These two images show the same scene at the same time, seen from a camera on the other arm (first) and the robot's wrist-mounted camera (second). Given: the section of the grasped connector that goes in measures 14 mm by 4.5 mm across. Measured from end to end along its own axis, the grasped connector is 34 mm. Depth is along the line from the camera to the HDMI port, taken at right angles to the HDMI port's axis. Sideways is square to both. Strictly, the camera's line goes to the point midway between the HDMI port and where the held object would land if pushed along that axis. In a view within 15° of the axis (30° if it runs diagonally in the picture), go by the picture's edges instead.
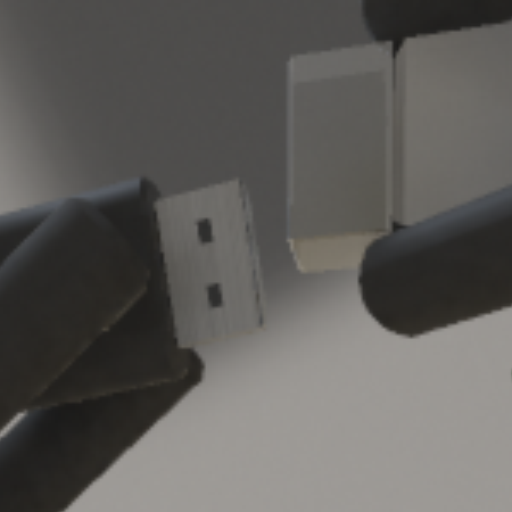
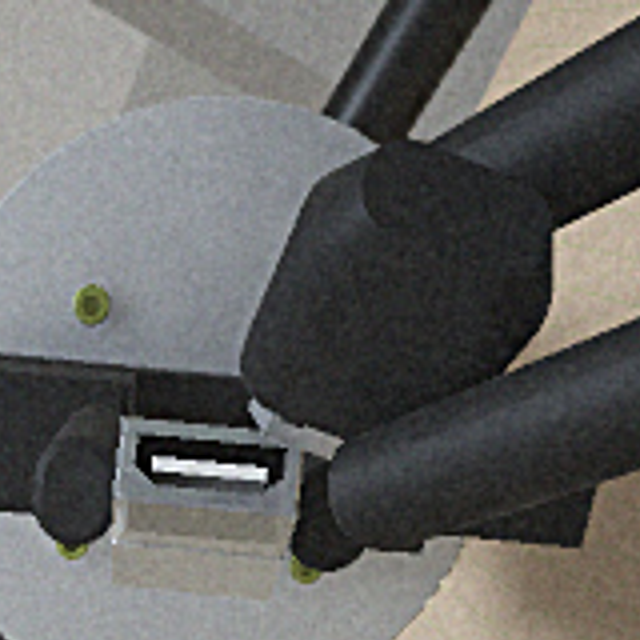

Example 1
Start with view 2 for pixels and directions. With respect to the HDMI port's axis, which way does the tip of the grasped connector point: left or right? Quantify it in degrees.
7.2° left
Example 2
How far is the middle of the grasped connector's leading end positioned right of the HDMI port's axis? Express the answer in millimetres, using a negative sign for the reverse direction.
+9
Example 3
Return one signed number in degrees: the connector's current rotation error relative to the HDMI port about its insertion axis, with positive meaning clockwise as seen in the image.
12.2
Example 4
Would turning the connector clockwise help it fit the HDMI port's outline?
No.
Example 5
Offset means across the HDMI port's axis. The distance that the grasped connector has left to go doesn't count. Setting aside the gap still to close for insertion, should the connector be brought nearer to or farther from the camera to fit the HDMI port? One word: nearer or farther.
nearer
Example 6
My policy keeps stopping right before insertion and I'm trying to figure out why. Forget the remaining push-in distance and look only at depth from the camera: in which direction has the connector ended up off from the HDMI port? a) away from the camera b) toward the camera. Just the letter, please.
a
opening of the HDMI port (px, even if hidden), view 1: (293, 168)
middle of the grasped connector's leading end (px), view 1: (256, 257)
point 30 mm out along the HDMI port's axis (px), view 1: (17, 204)
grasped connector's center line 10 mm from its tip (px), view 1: (160, 280)
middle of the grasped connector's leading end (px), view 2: (318, 432)
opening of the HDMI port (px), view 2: (209, 465)
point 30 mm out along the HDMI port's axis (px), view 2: (240, 279)
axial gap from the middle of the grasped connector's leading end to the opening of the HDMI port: 3 mm
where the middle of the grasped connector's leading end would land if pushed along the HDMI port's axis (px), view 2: (313, 448)
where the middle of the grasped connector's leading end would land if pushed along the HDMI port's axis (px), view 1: (288, 254)
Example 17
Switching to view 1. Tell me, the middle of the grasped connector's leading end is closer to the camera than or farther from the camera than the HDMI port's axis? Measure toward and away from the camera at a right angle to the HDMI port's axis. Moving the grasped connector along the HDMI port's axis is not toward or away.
closer
